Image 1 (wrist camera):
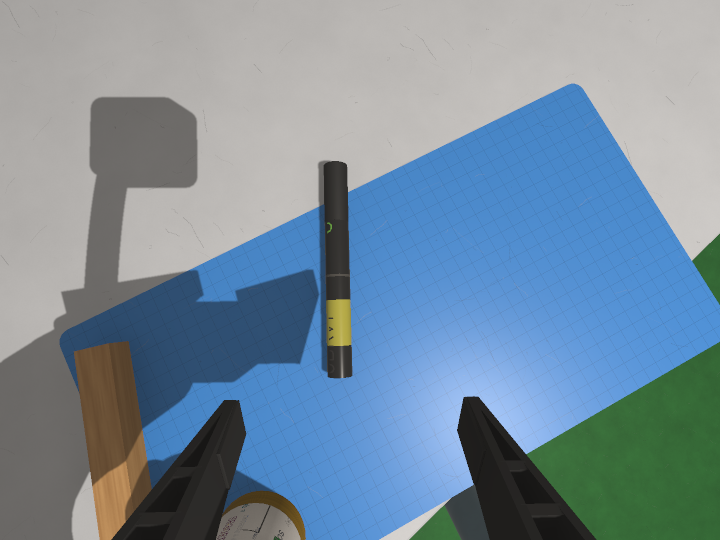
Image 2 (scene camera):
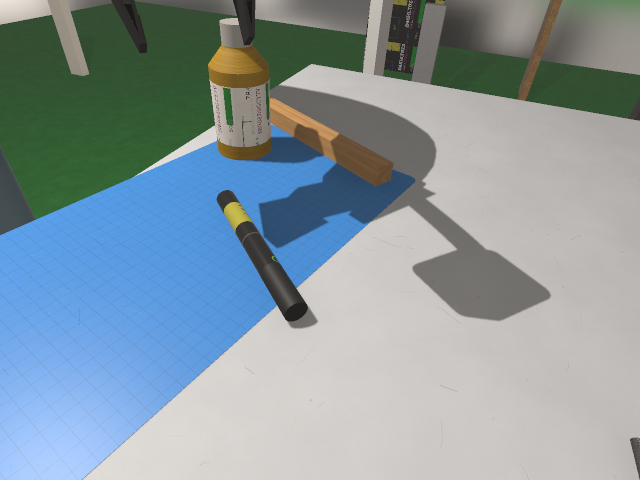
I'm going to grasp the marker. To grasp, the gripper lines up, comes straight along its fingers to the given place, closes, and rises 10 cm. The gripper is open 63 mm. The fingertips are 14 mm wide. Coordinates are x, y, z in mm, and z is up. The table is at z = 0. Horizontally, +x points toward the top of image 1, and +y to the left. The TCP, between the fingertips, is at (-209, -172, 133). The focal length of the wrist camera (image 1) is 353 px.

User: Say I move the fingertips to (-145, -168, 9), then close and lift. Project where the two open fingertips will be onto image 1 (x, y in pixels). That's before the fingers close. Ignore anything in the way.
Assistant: (297, 261) and (393, 260)

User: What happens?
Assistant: It's held firmly, and lifts cleanly.

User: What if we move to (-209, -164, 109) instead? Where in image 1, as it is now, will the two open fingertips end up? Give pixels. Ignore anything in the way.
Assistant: (239, 398) and (415, 395)

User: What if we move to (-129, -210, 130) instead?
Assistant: (373, 157) and (563, 157)
